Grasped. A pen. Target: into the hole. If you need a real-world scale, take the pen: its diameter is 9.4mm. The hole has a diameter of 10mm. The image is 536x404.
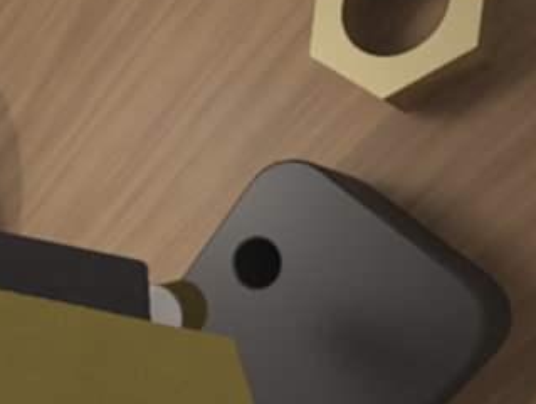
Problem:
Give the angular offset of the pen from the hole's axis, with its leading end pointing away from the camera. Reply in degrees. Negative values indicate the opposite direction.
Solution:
-3

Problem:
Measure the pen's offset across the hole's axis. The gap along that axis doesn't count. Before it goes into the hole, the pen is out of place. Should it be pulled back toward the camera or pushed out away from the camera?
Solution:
Pushed out

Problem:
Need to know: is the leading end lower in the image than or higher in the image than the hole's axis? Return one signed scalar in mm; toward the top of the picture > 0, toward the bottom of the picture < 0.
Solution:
-7.8

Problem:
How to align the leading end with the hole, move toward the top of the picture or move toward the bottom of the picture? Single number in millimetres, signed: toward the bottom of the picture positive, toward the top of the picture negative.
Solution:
-7.8

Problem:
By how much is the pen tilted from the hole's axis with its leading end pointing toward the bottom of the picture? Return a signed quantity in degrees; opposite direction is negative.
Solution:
-7

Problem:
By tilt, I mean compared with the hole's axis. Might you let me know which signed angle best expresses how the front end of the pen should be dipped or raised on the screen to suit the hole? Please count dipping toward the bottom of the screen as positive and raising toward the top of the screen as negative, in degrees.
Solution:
+7°

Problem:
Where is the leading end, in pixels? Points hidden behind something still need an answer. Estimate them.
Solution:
(186, 306)

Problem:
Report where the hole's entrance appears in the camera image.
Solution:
(256, 263)

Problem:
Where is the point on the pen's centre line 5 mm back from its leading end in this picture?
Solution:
(169, 311)

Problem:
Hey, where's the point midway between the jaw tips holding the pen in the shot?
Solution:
(33, 337)

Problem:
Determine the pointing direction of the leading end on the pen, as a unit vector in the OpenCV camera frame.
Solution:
[0.62, -0.12, 0.78]

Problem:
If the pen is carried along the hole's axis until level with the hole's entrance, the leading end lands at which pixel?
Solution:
(261, 302)

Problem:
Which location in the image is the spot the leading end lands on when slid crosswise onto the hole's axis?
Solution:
(181, 259)
